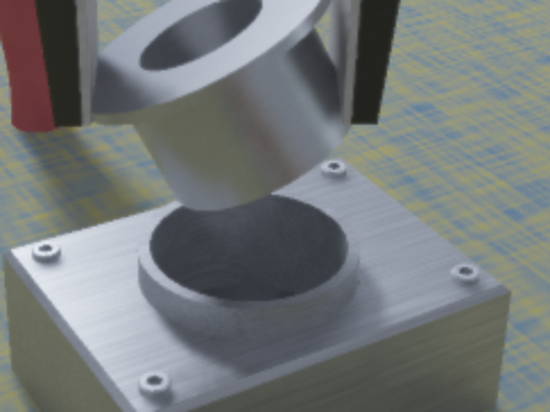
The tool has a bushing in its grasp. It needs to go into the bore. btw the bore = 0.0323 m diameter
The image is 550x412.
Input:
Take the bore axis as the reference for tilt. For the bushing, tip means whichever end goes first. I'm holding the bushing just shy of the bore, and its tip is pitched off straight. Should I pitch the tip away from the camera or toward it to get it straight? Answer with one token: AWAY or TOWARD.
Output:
AWAY

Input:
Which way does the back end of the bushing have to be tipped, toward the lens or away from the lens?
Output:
Toward the lens

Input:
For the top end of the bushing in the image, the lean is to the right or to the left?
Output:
left

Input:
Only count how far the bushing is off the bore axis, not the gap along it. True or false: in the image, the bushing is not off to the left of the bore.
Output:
True

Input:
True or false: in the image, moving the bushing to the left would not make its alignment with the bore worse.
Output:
True

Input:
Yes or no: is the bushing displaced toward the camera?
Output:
No

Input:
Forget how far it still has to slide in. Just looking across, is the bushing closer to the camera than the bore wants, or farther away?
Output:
farther away

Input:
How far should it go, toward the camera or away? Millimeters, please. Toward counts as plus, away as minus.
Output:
+4 mm
